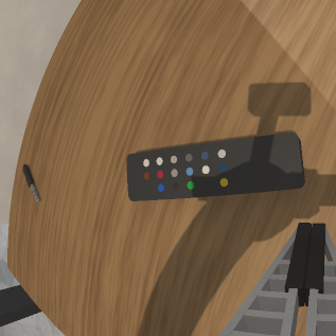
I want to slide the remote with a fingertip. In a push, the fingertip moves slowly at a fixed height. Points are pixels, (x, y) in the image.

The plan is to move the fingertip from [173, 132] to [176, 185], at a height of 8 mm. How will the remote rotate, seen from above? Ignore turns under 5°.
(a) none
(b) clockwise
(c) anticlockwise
c
